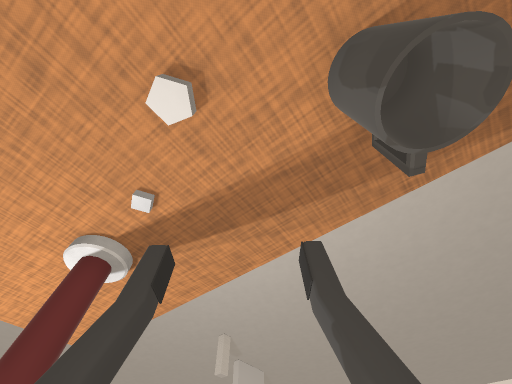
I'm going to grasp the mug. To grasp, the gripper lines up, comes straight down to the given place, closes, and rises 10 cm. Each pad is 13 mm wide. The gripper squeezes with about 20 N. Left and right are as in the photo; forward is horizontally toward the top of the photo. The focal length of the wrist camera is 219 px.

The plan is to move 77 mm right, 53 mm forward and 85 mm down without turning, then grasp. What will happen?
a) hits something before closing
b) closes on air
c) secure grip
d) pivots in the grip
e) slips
c

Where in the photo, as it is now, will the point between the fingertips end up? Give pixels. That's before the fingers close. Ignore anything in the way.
(353, 98)

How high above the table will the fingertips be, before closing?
79 mm

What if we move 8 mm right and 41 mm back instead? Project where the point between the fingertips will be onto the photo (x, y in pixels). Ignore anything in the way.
(254, 300)

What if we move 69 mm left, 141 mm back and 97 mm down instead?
(189, 269)

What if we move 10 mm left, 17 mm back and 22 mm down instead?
(223, 243)

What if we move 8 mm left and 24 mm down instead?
(225, 219)
